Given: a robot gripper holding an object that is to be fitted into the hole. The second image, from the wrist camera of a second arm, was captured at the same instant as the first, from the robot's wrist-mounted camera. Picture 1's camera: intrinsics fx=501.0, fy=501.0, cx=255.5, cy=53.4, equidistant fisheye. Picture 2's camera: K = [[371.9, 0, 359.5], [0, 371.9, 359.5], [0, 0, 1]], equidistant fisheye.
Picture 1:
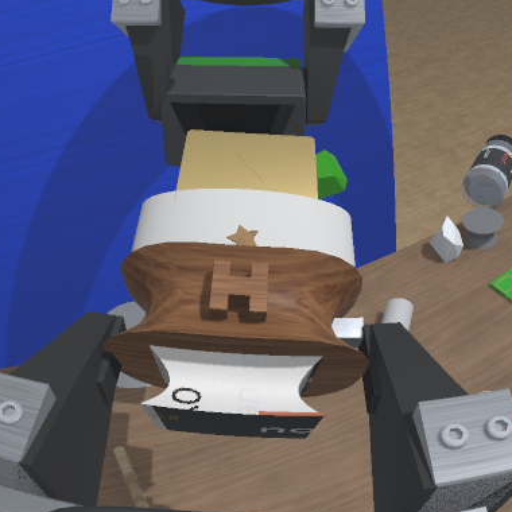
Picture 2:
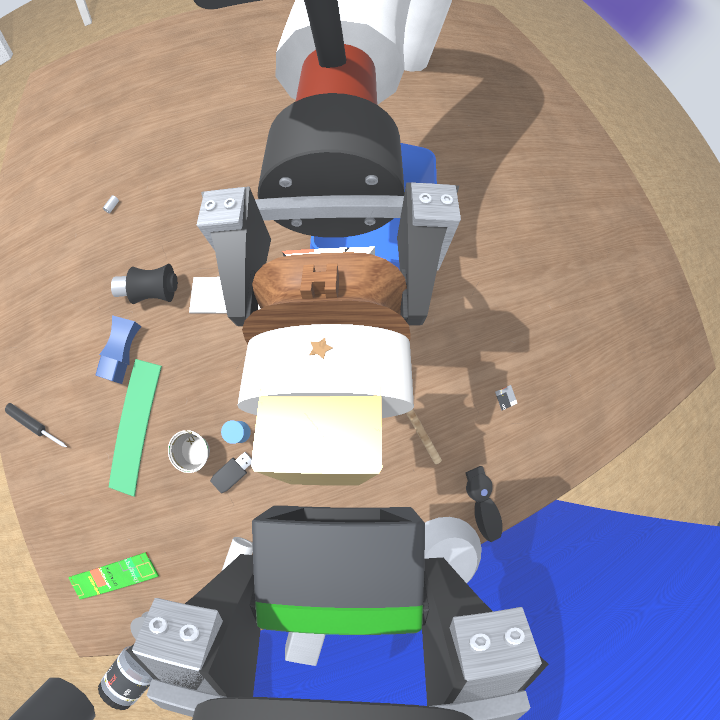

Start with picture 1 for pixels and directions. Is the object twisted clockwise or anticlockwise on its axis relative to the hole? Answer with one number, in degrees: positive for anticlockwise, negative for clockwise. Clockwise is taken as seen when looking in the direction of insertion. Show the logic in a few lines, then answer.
Across its tip, its midline runs from [195, 150] to [305, 156]
Matched to the hole, that would run from [195, 152] to [305, 155]
So it's rolled about 3° clockwise
Final answer: -3

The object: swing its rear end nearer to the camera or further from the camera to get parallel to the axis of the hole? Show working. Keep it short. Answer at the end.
If it were straight, the object would be seen about 32° from end-on
It's seen about 48° from end-on
Its rear end leans 48 - 32 = 16° further from the camera, so its tip points nearer to the camera
Final answer: nearer
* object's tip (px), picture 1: [250, 154]
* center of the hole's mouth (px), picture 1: [232, 133]
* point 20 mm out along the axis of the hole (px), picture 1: [227, 166]
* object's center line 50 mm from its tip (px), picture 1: [240, 304]
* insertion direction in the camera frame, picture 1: [0.03, -0.35, 0.94]
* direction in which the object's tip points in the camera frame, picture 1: [0.04, -0.60, 0.80]
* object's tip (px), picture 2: [319, 479]
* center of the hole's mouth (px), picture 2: [339, 514]
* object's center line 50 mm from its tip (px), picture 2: [327, 338]
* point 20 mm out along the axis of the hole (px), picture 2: [339, 448]
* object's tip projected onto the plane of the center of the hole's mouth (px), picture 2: [319, 513]
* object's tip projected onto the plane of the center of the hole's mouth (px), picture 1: [251, 137]

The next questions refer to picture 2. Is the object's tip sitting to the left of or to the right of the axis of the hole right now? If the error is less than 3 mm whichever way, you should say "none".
left

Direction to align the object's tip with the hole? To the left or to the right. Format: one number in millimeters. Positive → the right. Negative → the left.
6.0

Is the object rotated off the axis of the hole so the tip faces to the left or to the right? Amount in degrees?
left, 2°

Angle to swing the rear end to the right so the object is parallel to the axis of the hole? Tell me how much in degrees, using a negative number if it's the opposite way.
-2
